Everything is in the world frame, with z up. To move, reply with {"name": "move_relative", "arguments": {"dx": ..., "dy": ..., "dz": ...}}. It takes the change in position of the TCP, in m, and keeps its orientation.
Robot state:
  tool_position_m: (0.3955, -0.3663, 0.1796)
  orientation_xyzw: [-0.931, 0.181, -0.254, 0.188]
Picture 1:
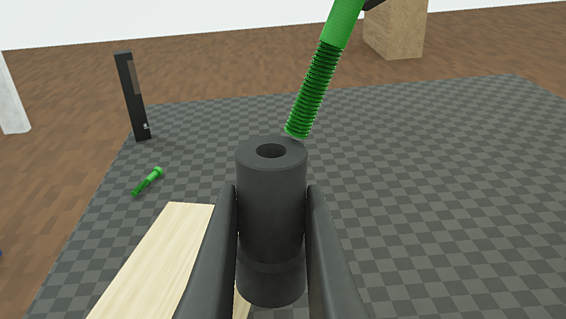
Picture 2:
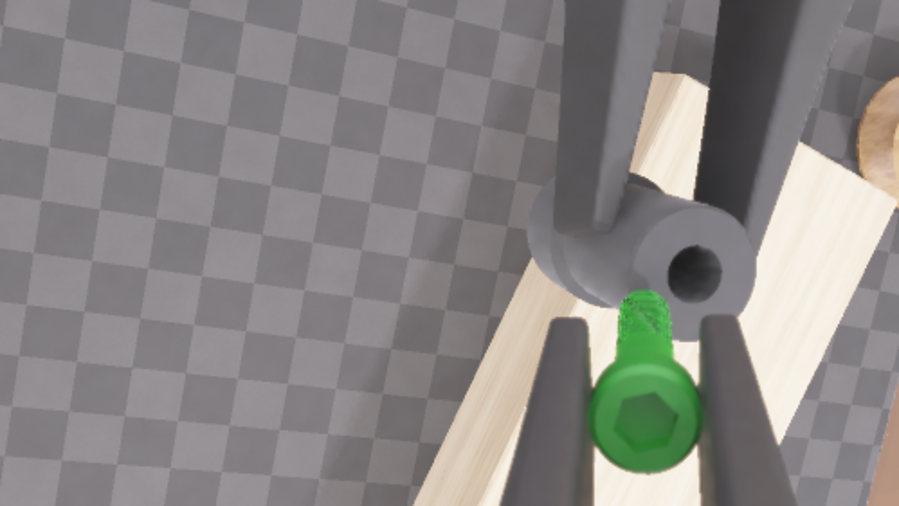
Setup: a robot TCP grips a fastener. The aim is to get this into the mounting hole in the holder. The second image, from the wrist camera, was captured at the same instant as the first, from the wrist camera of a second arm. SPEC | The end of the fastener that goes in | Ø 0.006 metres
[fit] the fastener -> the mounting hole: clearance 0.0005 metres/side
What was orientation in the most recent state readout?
[-0.931, 0.181, -0.254, 0.188]
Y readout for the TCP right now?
-0.3663 m
